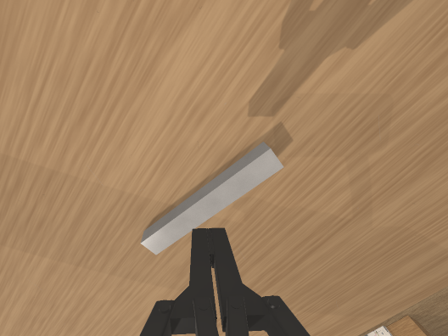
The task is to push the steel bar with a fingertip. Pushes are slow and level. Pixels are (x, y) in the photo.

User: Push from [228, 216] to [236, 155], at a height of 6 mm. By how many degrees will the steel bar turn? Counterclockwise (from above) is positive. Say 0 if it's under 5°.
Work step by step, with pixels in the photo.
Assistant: In the photo, it goes mostly up.
The center of mass is at [205, 203].
The push's line passes right of the center of mass.
Pushing up, right of the center of mass, turns it counterclockwise.
Answer: 24
